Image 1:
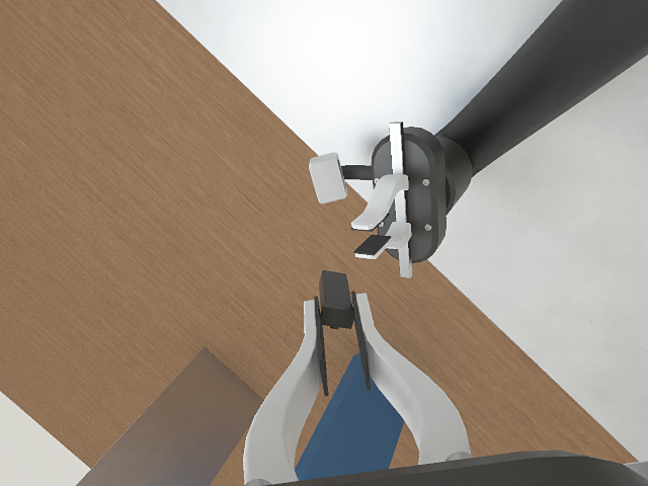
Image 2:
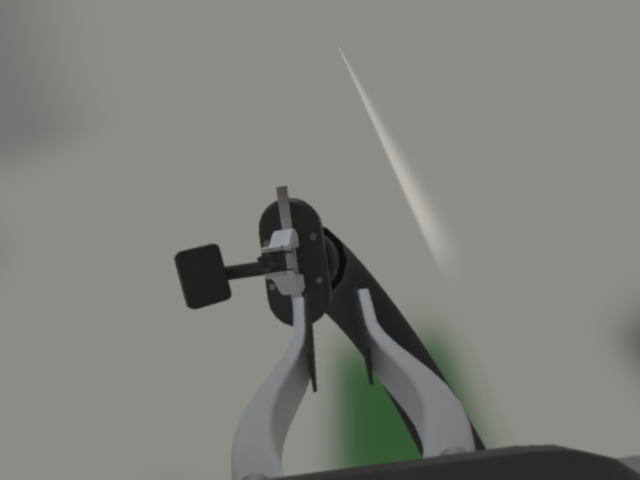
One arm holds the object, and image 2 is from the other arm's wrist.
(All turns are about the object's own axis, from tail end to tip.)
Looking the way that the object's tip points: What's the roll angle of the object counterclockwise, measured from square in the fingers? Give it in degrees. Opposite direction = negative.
-19

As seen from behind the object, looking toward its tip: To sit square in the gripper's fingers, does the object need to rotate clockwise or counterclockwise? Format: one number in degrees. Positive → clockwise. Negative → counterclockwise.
-19

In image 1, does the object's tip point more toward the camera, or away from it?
Away

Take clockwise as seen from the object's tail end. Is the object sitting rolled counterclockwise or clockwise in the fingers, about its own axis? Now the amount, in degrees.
Clockwise, 19°

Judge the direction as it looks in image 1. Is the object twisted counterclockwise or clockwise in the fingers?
Clockwise
